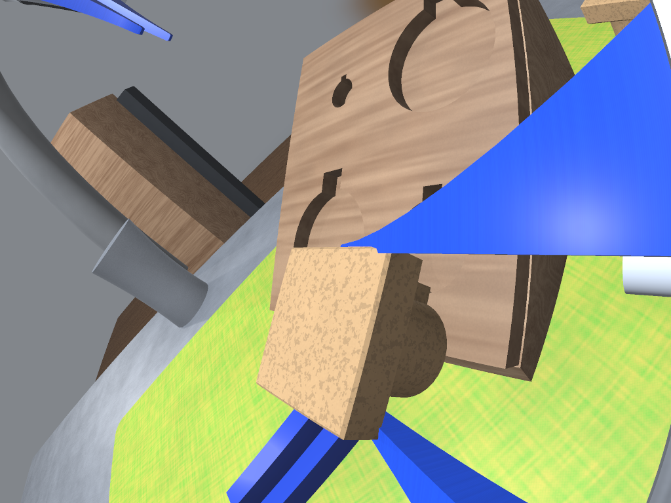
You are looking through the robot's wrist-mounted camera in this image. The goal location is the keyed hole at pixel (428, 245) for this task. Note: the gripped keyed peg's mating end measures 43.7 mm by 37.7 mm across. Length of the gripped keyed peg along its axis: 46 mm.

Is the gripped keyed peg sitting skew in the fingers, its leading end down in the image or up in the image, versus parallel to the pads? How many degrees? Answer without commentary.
17 degrees down
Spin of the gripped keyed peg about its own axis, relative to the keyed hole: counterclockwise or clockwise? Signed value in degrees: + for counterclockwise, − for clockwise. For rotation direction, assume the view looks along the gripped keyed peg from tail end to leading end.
0
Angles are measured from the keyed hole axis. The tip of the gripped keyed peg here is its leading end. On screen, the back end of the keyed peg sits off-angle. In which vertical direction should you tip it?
Down
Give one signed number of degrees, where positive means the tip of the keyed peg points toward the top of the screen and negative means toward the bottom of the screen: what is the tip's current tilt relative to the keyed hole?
-11
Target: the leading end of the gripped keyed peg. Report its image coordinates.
[408, 349]
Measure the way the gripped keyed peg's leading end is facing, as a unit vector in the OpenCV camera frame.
[0.76, 0.30, 0.57]
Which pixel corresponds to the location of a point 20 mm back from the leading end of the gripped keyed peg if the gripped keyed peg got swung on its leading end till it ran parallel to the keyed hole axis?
[370, 351]
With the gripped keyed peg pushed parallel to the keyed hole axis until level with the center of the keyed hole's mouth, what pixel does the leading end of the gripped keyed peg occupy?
[419, 348]
